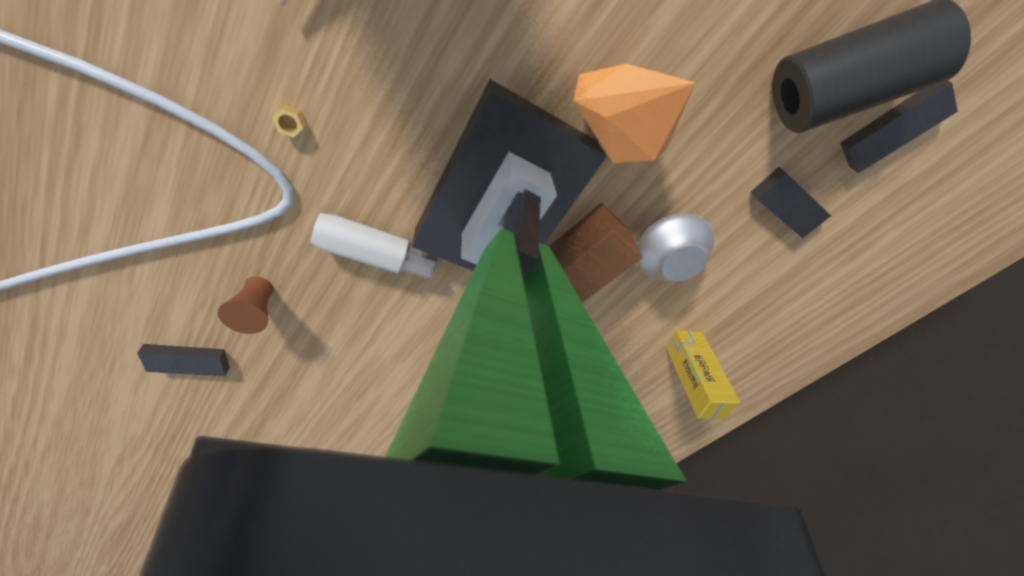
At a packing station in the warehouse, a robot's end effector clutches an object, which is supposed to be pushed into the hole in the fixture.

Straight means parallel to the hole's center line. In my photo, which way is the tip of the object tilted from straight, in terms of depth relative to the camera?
Away from the camera
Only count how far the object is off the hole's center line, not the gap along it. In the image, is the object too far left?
No
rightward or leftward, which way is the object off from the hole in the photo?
rightward
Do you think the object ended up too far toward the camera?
Yes
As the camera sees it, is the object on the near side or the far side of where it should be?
the near side
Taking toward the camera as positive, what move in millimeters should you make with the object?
-2.8 mm
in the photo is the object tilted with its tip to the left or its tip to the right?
right
